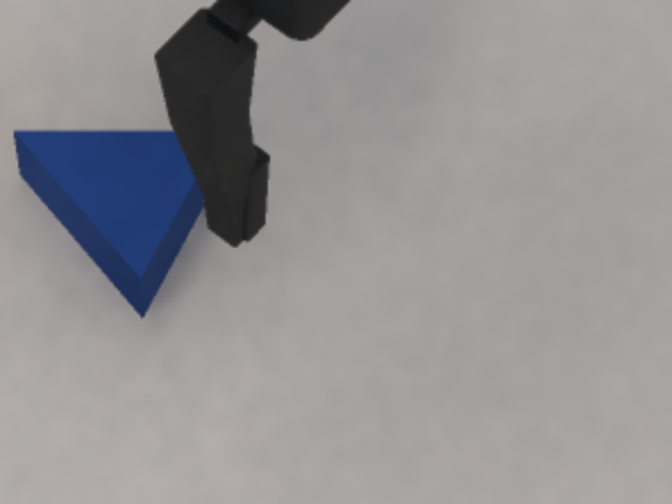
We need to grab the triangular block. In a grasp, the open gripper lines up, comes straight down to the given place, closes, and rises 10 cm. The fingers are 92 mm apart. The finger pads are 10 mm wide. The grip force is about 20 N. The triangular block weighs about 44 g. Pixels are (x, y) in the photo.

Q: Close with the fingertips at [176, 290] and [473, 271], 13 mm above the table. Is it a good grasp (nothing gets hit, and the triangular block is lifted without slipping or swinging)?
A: No.
